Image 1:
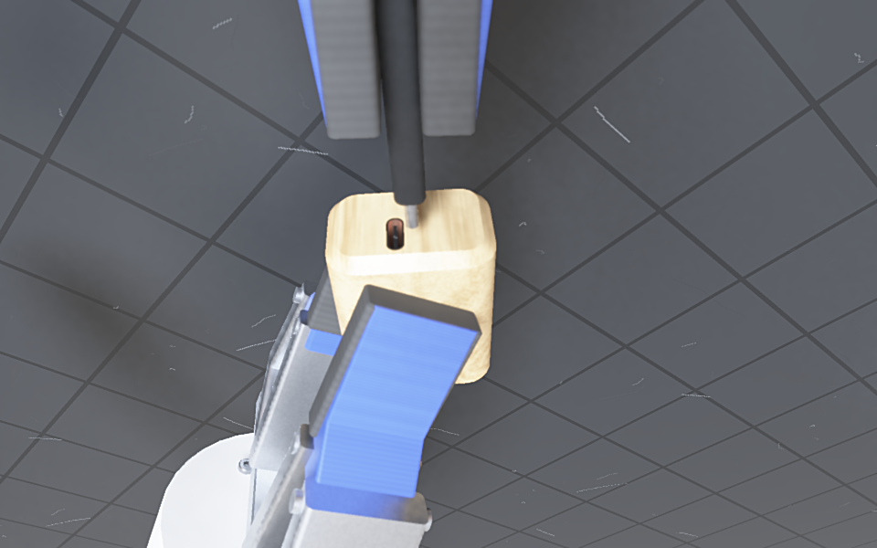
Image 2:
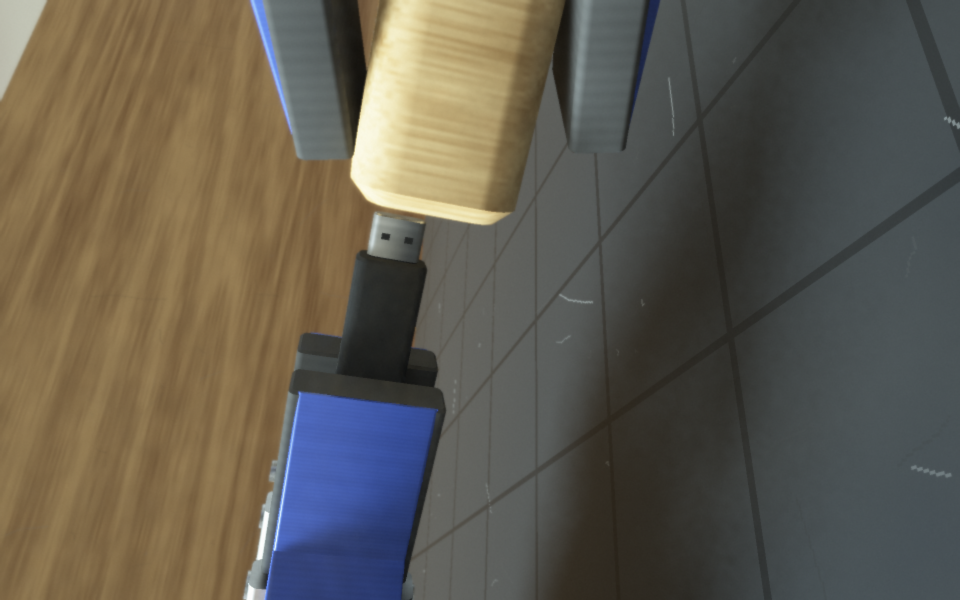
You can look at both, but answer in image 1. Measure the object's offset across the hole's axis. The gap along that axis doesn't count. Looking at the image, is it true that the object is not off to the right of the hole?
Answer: No
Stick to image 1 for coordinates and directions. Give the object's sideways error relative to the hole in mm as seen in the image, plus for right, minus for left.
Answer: +3.5 mm
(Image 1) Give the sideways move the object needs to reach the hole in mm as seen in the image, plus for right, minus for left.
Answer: -3.5 mm
